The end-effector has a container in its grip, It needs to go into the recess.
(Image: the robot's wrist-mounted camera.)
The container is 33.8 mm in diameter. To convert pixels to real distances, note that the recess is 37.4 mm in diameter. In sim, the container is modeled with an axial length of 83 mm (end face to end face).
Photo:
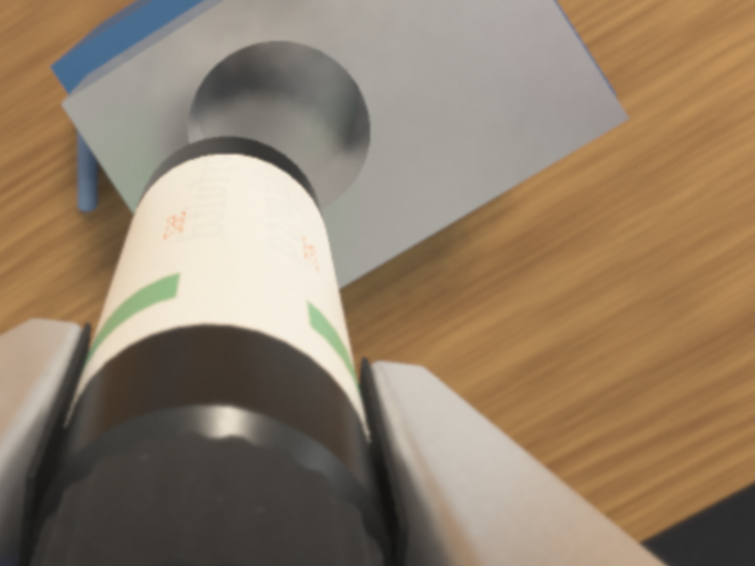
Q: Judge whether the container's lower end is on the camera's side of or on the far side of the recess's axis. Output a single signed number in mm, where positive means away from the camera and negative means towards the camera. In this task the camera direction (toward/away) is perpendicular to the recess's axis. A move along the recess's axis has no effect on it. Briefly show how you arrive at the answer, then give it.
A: Leading end at (229, 220), recess at (278, 130)
Gap along the axis ≈ 16.9 mm
Pushed straight in, it lands at (232, 184)
Its miss has a component of 54.6 px away from the camera
Scale that way ≈ 4.74 px/mm
Offset = 54.6 / 4.74 = 11.5 mm
So: +11.5
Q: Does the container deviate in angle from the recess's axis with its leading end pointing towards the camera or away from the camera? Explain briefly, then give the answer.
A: If it were straight, the container would be seen about 25° from end-on
It's seen about 27° from end-on
Its back end leans 27 - 25 = 2° away from the camera, so its leading end points towards the camera
So: towards
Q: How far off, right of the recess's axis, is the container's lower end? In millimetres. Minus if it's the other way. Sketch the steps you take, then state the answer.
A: Leading end at (229, 220), recess at (278, 130)
Gap along the axis ≈ 16.9 mm
Pushed straight in, it lands at (232, 184)
Its miss has a component of 46.6 px left
Scale that way ≈ 4.86 px/mm
Offset = 46.6 / 4.86 = 9.6 mm
So: -9.6
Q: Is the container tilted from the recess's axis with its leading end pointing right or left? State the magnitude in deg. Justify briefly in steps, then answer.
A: Leading end at (229, 220)
50 mm back along its center line: (217, 424)
If it were straight, that would be at (214, 410)
The difference has a component of 2.8 px right
At about 8.54 px/mm, that's 2.8 / 8.54 = 0.3 mm
Its back end leans asin(0.3 / 50) = 0° that way
So: 0 deg
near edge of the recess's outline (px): (278, 40)
